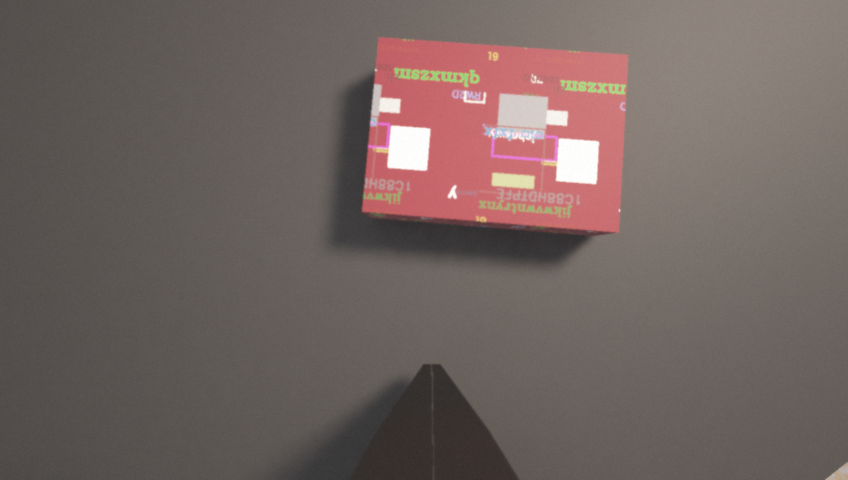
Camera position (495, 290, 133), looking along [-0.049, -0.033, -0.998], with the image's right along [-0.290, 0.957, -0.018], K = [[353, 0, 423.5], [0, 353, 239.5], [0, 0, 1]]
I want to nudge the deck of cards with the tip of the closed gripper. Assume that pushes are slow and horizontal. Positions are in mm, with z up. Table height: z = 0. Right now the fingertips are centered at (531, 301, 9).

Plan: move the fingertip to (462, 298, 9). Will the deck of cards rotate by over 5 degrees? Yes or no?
No

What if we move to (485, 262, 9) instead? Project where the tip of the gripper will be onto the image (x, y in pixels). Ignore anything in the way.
(363, 211)
